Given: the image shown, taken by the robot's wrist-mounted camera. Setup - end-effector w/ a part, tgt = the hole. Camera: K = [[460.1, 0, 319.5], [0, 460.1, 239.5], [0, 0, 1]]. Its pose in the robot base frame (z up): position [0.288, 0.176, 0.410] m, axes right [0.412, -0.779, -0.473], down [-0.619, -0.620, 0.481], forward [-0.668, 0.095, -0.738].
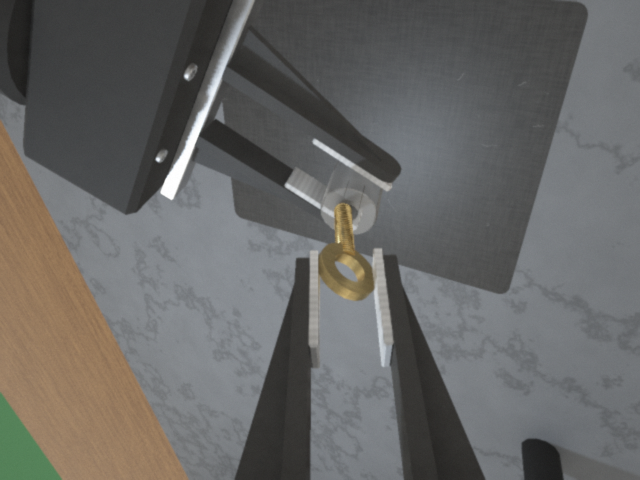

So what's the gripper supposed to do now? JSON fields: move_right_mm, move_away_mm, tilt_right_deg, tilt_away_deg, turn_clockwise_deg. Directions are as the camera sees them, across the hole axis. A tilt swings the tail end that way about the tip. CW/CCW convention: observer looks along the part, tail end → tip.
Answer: {"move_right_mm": 2.2, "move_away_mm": 1.2, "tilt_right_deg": -12, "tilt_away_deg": 4, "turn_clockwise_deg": 0}
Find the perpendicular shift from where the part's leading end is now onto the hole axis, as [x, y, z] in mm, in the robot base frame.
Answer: [-0.6, -2.3, -0.7]
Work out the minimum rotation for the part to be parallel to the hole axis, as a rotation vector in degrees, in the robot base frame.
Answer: [-11, -6, -2]
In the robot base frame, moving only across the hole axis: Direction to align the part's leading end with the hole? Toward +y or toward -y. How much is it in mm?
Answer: -y, 2.3 mm
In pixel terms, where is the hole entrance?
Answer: [348, 213]
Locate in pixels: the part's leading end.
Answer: [342, 209]
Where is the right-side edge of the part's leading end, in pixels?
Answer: [350, 211]
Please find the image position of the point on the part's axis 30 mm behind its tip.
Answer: [346, 271]
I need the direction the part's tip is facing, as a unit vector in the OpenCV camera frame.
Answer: [0.00, -0.65, 0.76]
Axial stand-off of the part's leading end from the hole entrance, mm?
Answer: 0.7 mm
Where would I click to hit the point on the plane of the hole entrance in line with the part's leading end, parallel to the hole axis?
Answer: [343, 208]
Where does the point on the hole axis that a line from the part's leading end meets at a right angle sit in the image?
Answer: [348, 214]
